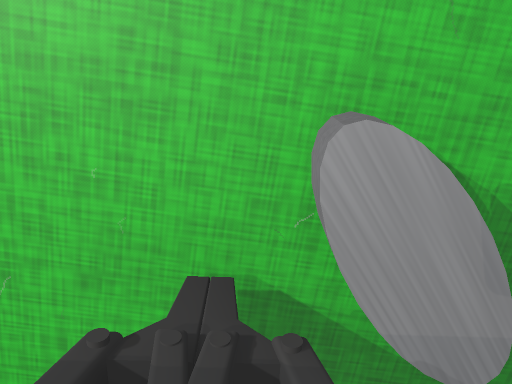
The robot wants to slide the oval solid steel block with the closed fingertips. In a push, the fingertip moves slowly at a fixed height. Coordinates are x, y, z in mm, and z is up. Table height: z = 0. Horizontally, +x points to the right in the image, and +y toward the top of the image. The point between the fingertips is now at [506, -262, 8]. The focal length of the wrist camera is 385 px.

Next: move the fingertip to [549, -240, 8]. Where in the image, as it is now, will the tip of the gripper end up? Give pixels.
[367, 225]

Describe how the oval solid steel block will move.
It slides, and turns clockwise by about 25° (seen from above).

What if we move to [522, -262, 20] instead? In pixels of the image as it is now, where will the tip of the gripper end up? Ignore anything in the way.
[267, 324]

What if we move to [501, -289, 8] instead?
[198, 371]

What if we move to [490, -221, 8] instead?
[139, 157]
